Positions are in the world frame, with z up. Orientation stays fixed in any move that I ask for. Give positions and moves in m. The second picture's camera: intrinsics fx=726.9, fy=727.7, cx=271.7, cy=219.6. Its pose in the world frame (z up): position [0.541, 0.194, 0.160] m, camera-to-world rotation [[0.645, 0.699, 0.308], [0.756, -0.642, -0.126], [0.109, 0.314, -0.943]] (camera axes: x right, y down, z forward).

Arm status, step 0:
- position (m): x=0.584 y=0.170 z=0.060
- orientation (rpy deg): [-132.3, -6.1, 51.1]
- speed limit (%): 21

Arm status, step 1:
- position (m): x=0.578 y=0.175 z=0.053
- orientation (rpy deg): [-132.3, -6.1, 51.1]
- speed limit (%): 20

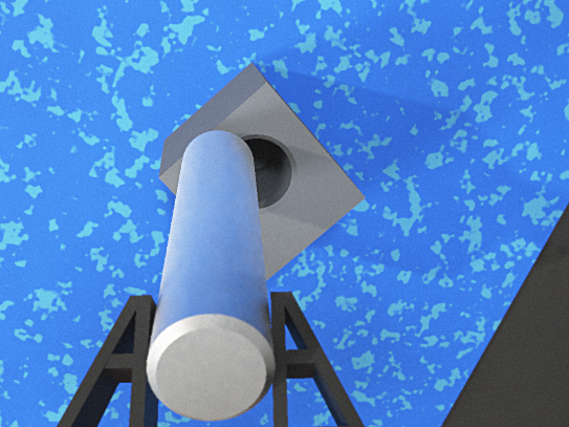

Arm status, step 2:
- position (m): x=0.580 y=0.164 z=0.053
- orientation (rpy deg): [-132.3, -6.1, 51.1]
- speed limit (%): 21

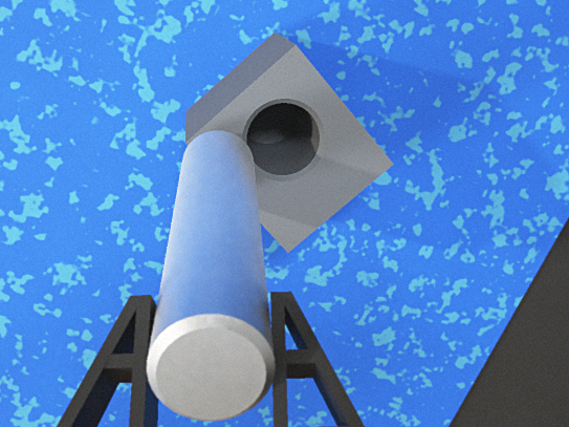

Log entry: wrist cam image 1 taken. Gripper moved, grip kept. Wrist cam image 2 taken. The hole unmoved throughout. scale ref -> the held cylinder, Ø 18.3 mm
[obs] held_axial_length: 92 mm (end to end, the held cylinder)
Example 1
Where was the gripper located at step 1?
x=0.578 y=0.175 z=0.053
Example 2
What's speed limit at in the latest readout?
21%
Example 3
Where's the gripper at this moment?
x=0.580 y=0.164 z=0.053
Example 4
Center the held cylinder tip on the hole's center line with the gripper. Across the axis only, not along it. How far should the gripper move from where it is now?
x=0.007 y=0.016 z=0.000
